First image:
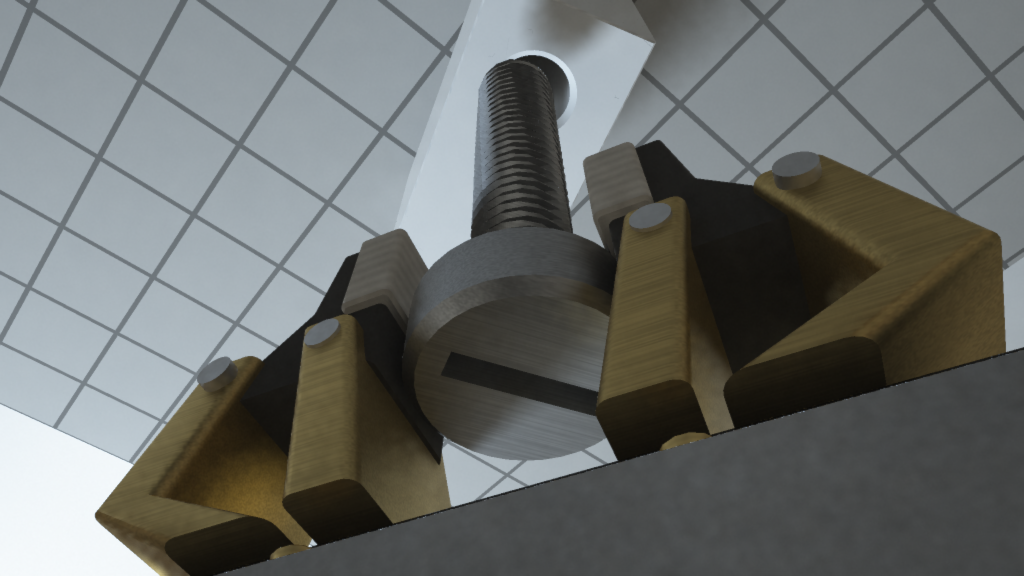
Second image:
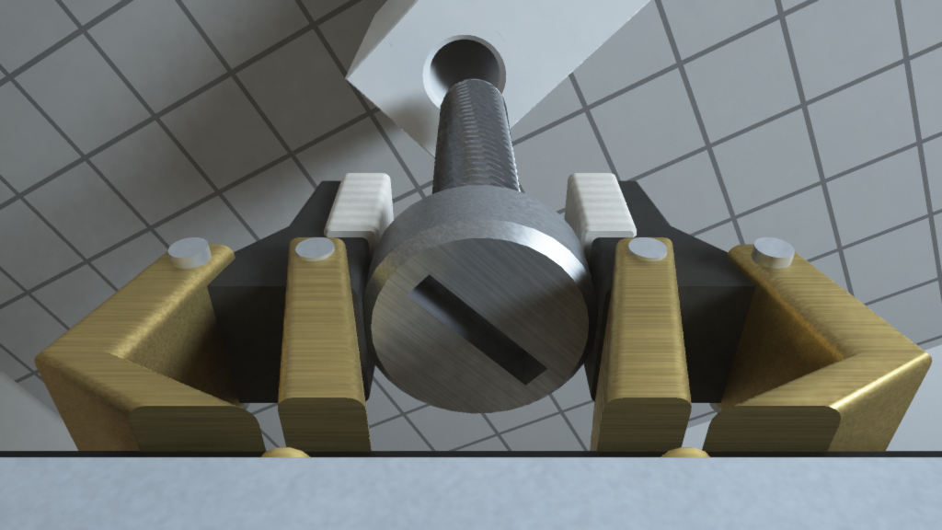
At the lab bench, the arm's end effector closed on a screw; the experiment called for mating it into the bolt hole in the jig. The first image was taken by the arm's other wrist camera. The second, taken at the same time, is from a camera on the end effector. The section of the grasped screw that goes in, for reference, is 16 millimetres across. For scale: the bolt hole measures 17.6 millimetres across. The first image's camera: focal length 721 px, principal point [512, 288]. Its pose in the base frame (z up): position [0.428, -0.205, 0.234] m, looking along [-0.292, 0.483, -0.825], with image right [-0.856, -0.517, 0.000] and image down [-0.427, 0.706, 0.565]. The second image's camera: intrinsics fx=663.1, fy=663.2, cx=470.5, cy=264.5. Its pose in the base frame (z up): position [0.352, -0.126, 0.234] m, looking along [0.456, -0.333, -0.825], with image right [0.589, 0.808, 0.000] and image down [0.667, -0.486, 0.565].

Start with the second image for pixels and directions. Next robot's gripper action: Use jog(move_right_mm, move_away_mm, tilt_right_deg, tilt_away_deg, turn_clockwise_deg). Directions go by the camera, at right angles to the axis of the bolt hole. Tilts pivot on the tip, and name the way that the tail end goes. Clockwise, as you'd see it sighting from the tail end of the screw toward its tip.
jog(-2.2, -4.9, 0, 3, 0)
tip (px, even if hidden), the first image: [515, 94]
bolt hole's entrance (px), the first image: [532, 95]
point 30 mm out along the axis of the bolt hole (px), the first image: [535, 149]
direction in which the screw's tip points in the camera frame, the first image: [-0.02, -0.61, 0.79]
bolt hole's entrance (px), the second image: [464, 77]
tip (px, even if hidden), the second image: [473, 110]
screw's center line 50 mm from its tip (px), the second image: [476, 202]
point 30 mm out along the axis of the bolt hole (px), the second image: [463, 125]
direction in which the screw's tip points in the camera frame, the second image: [-0.01, -0.52, 0.86]
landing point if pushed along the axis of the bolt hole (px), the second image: [473, 96]
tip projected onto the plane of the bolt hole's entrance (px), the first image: [515, 79]
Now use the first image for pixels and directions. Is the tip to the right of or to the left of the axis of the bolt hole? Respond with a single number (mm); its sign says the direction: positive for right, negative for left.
-3.7
